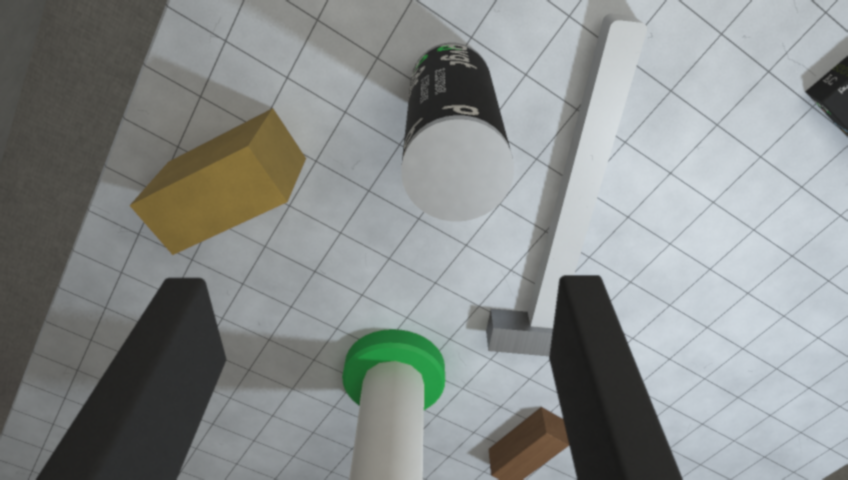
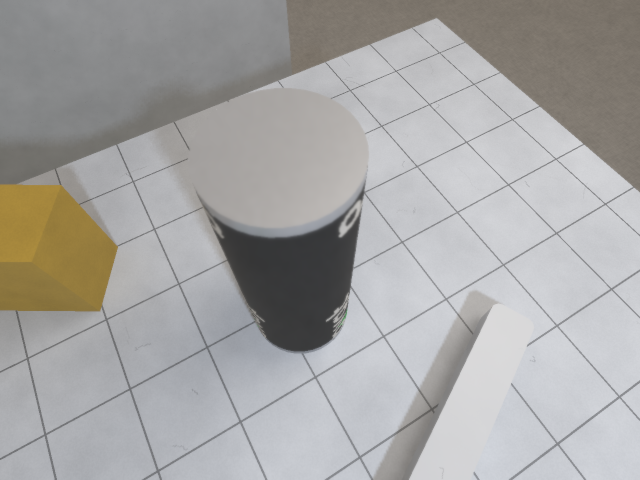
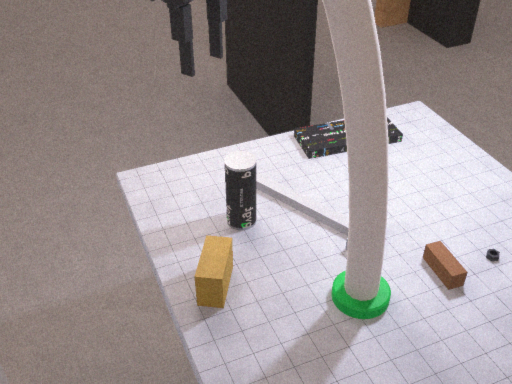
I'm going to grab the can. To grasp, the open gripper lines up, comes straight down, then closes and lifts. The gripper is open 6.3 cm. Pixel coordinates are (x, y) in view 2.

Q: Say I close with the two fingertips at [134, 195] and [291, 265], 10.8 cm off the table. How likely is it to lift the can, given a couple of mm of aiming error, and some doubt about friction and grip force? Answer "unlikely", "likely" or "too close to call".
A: unlikely
